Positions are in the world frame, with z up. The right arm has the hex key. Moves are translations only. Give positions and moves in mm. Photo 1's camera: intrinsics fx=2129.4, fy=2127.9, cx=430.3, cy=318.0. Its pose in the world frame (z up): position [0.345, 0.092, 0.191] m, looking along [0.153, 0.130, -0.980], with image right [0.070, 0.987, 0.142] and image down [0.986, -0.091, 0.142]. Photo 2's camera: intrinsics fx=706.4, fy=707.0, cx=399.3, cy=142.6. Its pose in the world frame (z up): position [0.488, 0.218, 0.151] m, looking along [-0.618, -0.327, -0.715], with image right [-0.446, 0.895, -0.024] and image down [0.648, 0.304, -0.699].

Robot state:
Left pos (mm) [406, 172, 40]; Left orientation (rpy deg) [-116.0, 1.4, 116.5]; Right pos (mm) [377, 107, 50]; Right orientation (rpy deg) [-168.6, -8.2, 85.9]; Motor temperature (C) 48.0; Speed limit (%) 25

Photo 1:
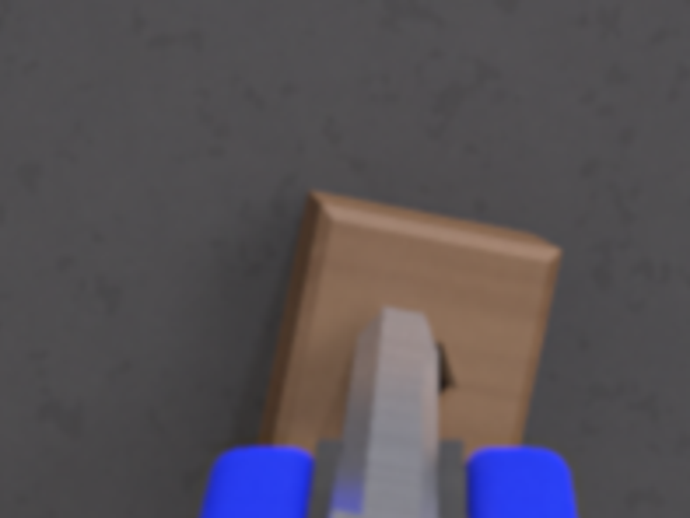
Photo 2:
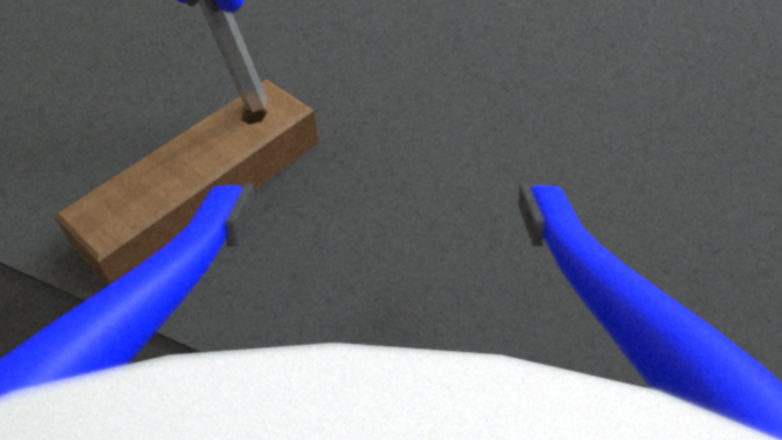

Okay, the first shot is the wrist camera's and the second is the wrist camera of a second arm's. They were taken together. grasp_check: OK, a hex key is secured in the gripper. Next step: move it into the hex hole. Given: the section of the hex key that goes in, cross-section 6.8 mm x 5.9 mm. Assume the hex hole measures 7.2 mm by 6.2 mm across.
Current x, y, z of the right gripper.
[377, 107, 50]

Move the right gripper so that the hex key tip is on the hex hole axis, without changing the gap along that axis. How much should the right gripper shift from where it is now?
[3, 1, 0]

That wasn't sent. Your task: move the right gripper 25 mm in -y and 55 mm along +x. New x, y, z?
[432, 82, 50]
